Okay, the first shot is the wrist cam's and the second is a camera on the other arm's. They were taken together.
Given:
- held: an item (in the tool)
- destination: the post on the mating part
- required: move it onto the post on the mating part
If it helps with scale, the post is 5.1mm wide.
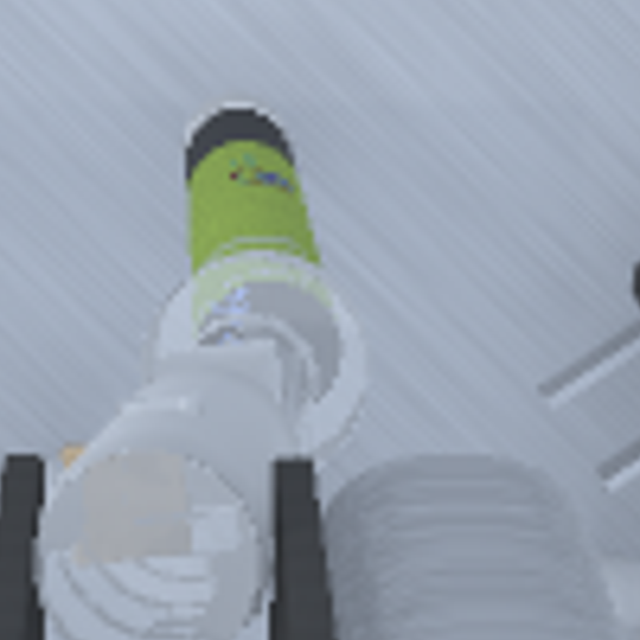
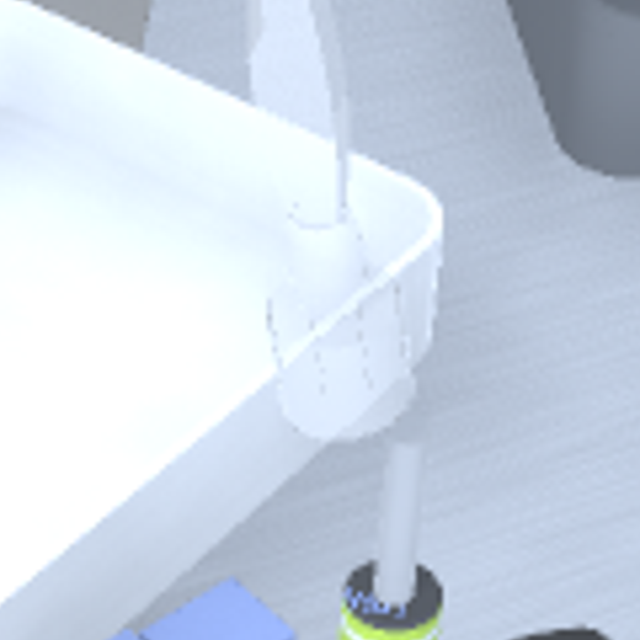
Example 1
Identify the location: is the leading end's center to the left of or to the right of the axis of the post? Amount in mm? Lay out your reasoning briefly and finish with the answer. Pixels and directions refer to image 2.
Leading end at [347, 395], post at [410, 430]
Gap along the axis ≈ 4.3 mm
Pushed straight on, it lands at [345, 422]
Its miss has a component of 65.1 px left
Scale that way ≈ 8.35 px/mm
Offset = 65.1 / 8.35 = 7.8 mm
=> left, 7.8 mm

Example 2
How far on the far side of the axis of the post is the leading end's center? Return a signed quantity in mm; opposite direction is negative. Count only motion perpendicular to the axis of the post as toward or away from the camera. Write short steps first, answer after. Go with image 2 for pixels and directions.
Image 2: leading end at [347, 395], post at [410, 430]
Image 1: leading end at [262, 355], post at [282, 439]
Let g be the gap along the axis, d the offset away from image 2's camera, and s the offset to the right in image 2
s ≈ -7.8 mm
In image 2 it looks 3.4 mm out along the axis: 0.75 g + 0.66 d + 0.01 s = 3.4
In image 1 it looks -0.5 mm across the axis (right is positive): 0.99 d + 0.12 s = -0.5
Solving: g = 4.2 mm, d = 0.4 mm
=> 0.4

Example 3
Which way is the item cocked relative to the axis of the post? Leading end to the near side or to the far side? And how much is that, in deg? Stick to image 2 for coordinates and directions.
far side, 2 deg

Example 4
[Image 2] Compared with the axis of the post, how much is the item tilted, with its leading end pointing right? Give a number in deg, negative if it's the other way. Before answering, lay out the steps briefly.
Leading end at [347, 395]
50 mm back along its center line: [293, 49]
If it were straight, that would be at [377, 41]
The difference has a component of 82.6 px left
At about 9.35 px/mm, that's 82.6 / 9.35 = 8.8 mm
Its rear end leans asin(8.8 / 50) = 10° that way, so its leading end points right
=> 10

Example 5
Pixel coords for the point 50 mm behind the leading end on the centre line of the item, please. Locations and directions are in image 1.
[219, 433]

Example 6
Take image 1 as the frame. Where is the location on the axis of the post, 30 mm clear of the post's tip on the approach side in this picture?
[301, 565]

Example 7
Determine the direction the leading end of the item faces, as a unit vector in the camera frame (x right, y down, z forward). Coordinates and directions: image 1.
[0.05, -0.03, 1.00]

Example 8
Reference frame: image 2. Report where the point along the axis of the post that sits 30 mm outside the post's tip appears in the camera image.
[430, 230]

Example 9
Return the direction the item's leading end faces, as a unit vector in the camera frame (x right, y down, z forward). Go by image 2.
[0.06, 0.84, 0.55]

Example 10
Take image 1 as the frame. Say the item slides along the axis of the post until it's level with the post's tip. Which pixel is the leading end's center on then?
[260, 341]

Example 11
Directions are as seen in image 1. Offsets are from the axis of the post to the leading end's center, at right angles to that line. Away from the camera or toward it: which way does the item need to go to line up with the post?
away

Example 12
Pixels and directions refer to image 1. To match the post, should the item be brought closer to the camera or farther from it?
Farther
